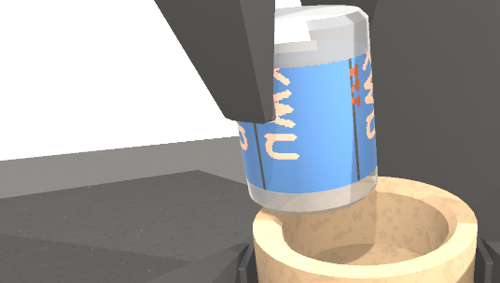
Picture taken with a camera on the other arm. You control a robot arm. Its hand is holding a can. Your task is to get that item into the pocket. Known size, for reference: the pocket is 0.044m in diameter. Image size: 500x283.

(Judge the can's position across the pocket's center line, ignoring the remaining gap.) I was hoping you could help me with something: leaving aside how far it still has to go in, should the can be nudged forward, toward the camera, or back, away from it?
forward
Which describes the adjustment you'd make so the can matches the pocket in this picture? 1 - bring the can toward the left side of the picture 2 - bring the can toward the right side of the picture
2
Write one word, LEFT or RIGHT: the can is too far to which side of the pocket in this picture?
LEFT
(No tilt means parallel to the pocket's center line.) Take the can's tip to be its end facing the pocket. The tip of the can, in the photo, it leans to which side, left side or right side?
right
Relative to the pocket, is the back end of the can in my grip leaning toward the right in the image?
No
